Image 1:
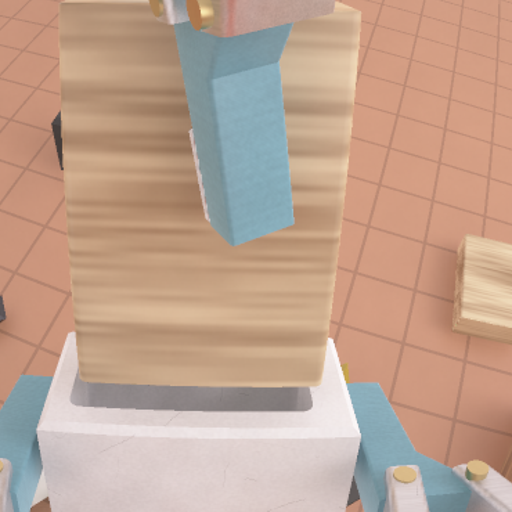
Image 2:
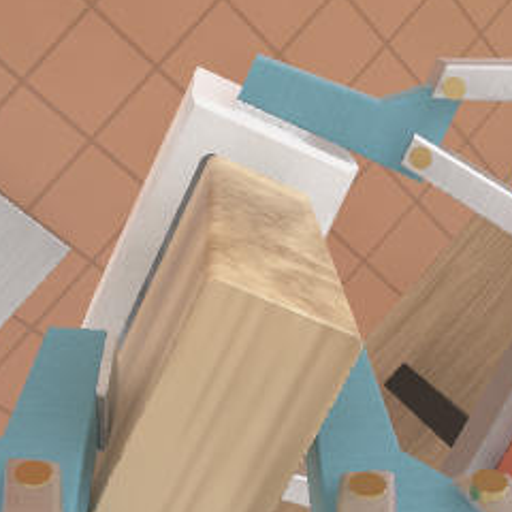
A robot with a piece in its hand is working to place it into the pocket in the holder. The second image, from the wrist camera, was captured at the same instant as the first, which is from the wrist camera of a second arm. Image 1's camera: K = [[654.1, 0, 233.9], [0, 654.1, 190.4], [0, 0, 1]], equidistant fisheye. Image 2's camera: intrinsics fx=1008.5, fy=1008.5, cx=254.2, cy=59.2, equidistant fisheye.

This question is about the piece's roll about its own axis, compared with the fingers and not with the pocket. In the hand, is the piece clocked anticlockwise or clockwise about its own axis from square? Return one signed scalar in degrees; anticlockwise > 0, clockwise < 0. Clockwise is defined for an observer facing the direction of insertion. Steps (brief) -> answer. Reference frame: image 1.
Across its leading end, its midline runs from (86, 352) to (315, 357)
Square in the fingers, that would run from (88, 379) to (302, 334)
So it's rolled about 22° clockwise
Answer: -22

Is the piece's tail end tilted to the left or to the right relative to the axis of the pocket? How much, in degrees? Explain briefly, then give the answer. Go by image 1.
Leading end at (201, 357)
30 mm back along its center line: (203, 225)
If it were straight, that would be at (204, 225)
The difference has a component of 0.3 px to the left
At about 5.34 px/mm, that's 0.3 / 5.34 = 0.1 mm
Its tail end leans asin(0.1 / 30) = 0° that way
Answer: 0 degrees
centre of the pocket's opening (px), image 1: (191, 378)
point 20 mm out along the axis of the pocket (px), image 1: (192, 297)
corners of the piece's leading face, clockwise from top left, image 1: (93, 326), (309, 331), (323, 387), (78, 382)
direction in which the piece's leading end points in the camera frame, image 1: [-0.04, 0.93, 0.36]
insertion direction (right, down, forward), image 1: [-0.04, 0.93, 0.35]
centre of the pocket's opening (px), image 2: (204, 285)
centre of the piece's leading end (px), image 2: (209, 286)
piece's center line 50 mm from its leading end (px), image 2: (206, 399)
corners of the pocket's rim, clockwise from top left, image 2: (205, 149), (310, 195), (204, 410), (104, 368)
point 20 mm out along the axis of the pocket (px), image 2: (202, 321)
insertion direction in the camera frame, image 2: [-0.03, -0.10, 0.99]
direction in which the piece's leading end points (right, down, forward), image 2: [-0.04, -0.10, 0.99]
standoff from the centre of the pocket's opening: 5.7 mm
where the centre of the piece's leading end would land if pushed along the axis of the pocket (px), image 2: (209, 277)
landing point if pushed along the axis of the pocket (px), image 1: (200, 378)
